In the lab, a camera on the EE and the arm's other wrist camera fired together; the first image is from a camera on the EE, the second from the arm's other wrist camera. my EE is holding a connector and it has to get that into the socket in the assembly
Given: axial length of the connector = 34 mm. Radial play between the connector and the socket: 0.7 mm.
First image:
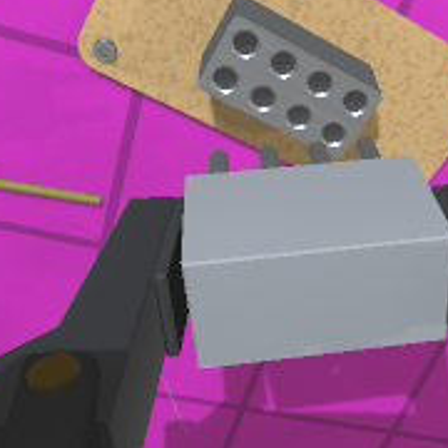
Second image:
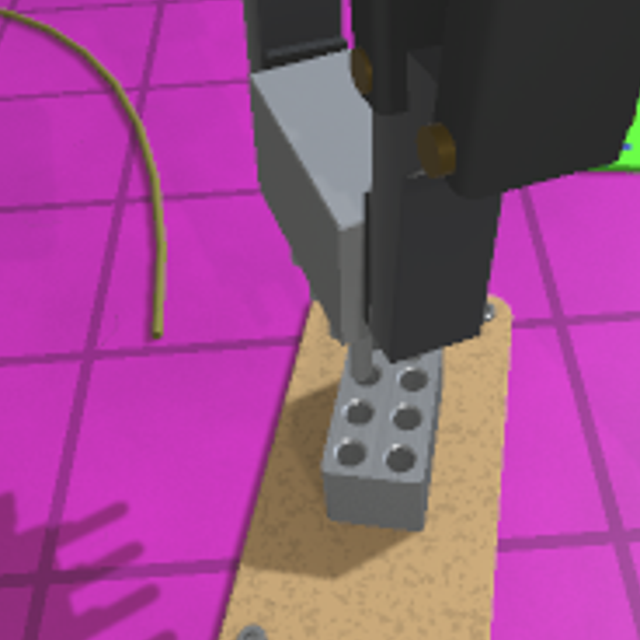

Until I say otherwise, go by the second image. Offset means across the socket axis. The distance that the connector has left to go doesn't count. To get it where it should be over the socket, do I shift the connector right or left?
right
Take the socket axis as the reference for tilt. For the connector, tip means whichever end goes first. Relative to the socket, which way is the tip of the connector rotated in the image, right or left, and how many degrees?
Left, 3 degrees
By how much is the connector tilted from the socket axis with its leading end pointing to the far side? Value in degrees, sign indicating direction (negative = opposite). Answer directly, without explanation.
2
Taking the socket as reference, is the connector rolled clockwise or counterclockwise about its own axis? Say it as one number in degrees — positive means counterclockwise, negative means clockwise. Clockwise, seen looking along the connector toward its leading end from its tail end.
33
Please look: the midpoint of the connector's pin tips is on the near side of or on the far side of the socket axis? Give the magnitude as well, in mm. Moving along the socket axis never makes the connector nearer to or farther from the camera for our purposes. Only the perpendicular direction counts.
0.8 mm to the near side
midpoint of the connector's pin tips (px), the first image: [294, 172]
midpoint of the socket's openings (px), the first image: [291, 91]
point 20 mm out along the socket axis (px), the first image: [296, 141]
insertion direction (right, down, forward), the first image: [-0.08, -0.54, 0.84]
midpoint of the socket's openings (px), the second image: [386, 395]
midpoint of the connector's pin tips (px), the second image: [353, 304]
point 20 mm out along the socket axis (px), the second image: [381, 313]
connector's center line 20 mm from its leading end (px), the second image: [352, 209]
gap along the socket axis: 23.2 mm
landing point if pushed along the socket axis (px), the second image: [361, 400]
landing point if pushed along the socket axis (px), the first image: [288, 111]
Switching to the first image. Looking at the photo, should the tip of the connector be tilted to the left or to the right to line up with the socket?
To the right.
